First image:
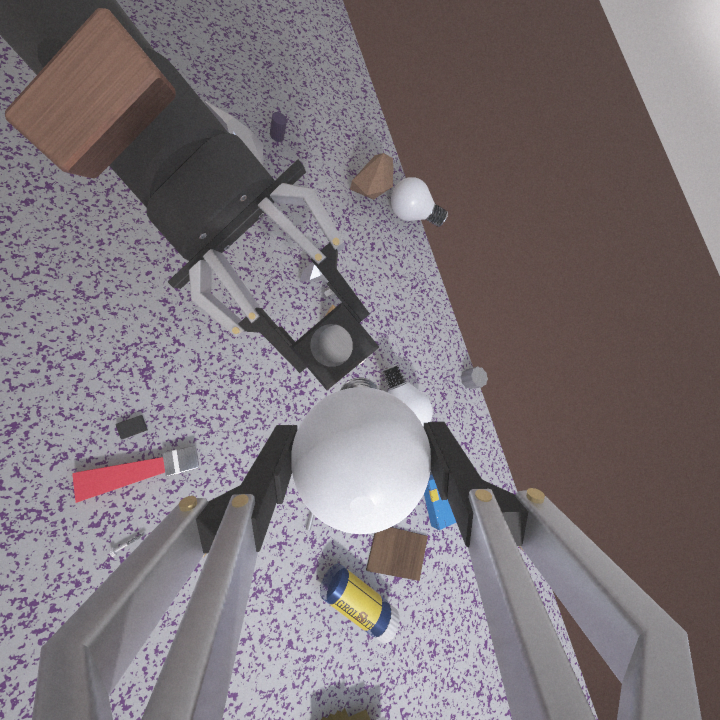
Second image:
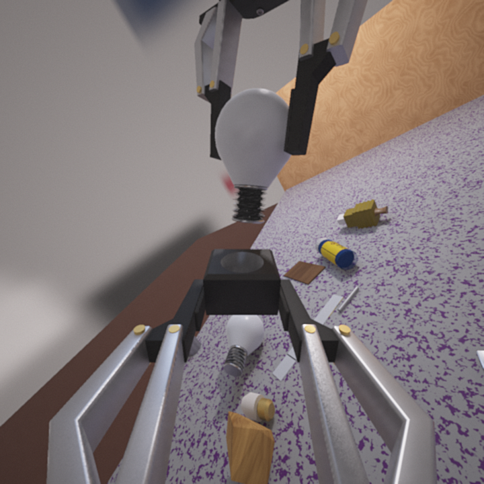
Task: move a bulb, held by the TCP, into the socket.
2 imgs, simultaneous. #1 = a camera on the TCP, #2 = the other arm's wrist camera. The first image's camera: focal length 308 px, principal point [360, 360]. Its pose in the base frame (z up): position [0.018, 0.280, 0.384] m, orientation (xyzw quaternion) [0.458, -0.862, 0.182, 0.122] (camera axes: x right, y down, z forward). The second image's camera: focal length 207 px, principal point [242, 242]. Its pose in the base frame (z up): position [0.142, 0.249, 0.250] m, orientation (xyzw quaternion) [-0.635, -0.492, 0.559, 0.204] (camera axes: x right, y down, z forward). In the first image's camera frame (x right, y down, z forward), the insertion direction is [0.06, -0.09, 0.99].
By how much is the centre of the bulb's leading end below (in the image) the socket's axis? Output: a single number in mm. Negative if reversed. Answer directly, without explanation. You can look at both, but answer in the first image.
30
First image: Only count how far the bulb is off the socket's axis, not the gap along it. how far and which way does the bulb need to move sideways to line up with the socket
19 mm left
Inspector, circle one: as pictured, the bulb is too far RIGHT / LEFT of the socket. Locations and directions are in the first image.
Right
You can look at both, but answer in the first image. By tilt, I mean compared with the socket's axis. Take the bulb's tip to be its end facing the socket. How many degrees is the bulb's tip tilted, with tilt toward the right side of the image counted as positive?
-4°
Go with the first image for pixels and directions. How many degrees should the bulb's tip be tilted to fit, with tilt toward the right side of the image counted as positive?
4°
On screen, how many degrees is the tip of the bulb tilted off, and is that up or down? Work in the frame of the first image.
12°, up
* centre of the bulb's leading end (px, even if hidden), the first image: [359, 396]
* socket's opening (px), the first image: [331, 345]
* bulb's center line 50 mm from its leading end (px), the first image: [360, 443]
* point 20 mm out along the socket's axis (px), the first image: [326, 347]
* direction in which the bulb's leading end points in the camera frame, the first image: [-0.01, -0.30, 0.95]
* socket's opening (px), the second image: [242, 261]
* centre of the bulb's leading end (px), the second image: [247, 221]
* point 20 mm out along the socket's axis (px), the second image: [242, 232]
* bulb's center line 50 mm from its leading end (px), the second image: [254, 151]
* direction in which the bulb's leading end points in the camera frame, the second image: [-0.08, 0.98, 0.20]
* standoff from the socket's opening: 15 mm
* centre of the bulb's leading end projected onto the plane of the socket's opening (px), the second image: [247, 239]
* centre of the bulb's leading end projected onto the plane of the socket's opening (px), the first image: [361, 391]
